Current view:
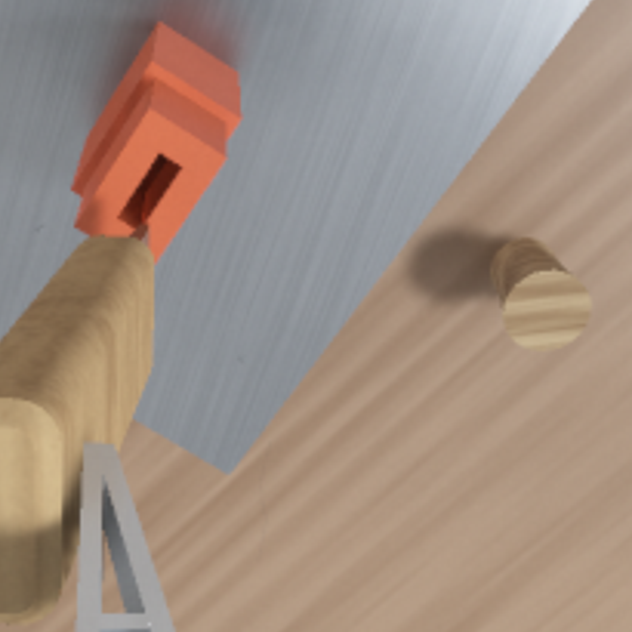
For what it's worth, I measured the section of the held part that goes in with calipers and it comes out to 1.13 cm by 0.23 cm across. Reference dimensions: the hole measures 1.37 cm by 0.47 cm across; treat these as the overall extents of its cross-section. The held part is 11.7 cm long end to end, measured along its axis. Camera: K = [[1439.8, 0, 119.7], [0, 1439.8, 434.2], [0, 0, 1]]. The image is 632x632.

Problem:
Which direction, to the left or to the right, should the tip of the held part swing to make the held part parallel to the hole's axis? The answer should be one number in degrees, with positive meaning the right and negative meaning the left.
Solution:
-5.1
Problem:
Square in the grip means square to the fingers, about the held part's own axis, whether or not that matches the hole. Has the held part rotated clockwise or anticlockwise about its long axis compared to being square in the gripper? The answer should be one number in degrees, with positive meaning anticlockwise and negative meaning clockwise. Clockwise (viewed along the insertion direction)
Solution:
-0.9
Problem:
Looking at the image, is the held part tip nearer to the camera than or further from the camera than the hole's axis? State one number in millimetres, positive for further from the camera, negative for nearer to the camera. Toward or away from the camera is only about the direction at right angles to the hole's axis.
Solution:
7.0
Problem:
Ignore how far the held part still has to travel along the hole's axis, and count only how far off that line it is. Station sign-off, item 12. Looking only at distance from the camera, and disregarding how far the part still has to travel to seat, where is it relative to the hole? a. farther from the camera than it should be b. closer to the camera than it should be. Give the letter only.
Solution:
a
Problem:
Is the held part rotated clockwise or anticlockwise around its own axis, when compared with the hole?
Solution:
Anticlockwise
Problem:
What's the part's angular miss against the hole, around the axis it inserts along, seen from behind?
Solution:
31.7 degrees counterclockwise
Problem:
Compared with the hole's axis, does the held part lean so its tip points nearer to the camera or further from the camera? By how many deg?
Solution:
7.3° further
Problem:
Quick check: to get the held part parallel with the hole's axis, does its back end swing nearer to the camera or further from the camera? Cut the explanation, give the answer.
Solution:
Further
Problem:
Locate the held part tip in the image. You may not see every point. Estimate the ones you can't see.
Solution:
(145, 256)
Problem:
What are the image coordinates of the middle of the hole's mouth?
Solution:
(149, 192)
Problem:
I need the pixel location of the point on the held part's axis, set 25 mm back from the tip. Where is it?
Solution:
(125, 289)
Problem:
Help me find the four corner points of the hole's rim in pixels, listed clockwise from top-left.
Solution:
(159, 152), (182, 167), (139, 232), (116, 218)
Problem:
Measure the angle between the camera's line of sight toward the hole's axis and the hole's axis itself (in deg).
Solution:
17.2
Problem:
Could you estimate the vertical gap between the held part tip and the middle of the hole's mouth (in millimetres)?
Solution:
12.2
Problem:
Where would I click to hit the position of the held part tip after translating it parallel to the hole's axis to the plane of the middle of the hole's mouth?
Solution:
(148, 232)
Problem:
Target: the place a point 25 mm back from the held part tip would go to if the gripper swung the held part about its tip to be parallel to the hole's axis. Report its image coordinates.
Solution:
(137, 312)
